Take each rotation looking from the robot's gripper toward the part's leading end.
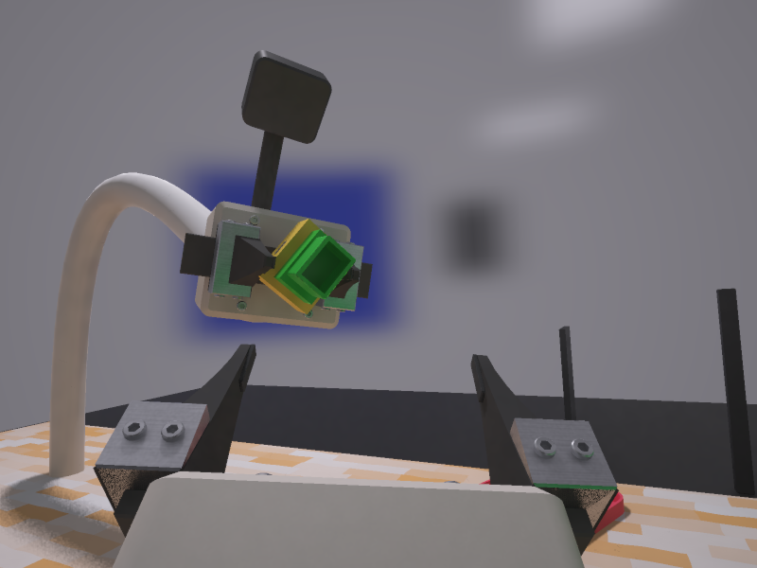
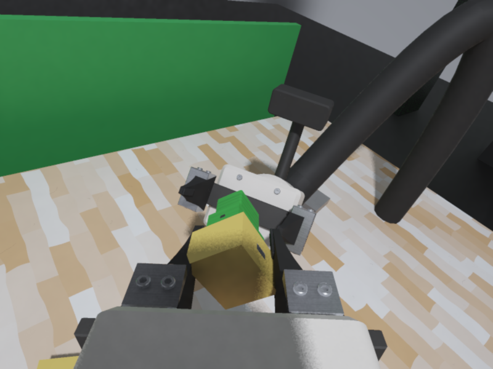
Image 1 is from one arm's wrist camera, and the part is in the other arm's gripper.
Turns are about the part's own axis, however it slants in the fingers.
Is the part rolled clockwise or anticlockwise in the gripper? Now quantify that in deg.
31.6° anticlockwise
